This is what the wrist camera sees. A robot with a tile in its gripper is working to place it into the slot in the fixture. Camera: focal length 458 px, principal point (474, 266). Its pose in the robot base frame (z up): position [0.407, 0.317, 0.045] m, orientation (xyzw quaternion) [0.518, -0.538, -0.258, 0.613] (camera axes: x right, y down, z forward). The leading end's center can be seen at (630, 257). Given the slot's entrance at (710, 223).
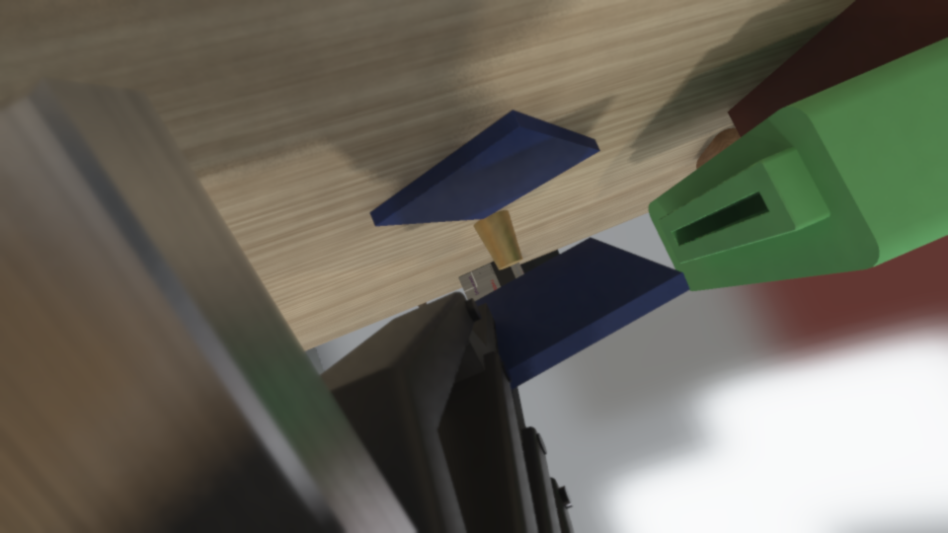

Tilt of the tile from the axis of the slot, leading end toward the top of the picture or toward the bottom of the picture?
up
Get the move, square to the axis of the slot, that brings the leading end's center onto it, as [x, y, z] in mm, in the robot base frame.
[-10.6, -4.0, 0.1]
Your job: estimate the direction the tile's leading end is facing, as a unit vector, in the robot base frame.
[0.35, -0.93, -0.10]
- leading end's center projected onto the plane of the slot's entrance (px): (728, 215)
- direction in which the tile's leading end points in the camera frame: [0.87, -0.49, 0.02]
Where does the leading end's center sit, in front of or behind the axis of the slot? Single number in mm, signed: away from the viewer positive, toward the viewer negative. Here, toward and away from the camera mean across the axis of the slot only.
-11.3
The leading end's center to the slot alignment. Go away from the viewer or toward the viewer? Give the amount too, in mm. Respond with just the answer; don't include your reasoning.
away, 11.3 mm
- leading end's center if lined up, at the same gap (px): (620, 262)
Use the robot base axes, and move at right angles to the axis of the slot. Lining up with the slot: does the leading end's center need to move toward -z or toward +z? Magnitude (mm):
+z, 0.1 mm
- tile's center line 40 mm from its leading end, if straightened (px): (507, 310)
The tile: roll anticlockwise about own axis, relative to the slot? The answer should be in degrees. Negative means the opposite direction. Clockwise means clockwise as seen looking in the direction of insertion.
-21
